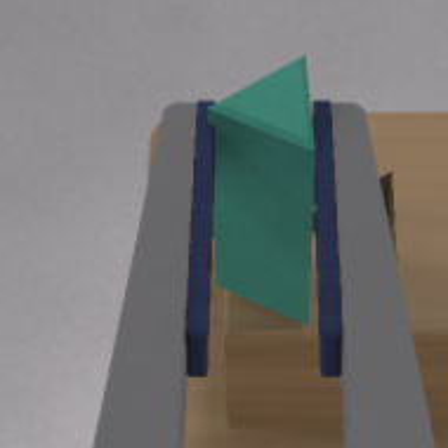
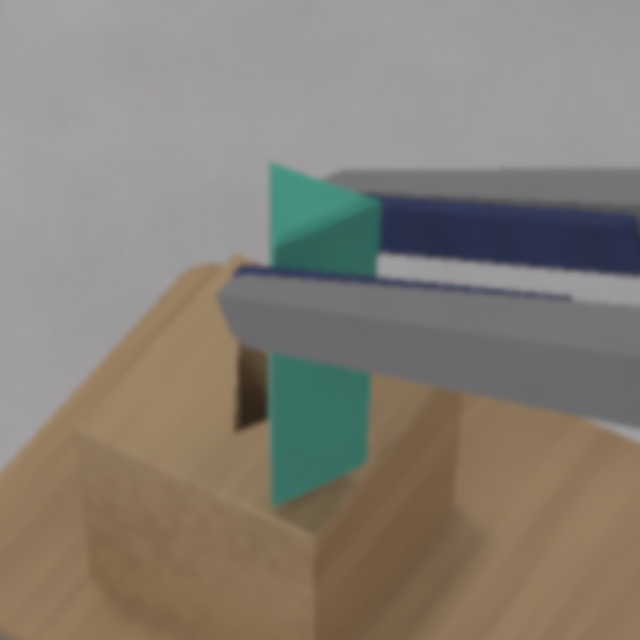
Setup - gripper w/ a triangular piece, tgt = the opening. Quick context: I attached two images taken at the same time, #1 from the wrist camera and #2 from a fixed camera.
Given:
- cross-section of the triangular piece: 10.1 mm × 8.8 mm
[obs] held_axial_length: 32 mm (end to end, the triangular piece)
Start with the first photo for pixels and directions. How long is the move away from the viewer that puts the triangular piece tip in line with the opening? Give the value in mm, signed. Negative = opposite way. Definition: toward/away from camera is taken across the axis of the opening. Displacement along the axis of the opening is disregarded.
9.1
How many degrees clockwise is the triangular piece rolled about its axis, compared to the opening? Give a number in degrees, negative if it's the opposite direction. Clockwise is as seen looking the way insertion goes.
-3
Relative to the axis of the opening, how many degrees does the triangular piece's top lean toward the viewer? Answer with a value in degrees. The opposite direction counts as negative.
0
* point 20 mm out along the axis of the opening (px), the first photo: (370, 108)
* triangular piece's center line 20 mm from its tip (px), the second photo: (305, 307)
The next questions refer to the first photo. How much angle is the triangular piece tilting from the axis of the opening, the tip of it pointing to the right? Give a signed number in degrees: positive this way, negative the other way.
0
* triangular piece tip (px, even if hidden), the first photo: (274, 285)
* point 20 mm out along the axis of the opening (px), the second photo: (273, 225)
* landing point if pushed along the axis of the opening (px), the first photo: (274, 294)
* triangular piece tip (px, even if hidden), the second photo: (302, 469)
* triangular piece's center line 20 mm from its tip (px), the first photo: (275, 176)
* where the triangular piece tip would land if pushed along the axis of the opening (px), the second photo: (301, 483)
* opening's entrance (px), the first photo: (360, 221)
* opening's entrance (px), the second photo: (273, 387)
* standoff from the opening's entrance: 1.9 mm
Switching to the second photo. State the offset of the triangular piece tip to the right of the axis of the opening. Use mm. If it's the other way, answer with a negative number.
2.7
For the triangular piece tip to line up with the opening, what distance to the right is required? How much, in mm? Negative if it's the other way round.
-2.7
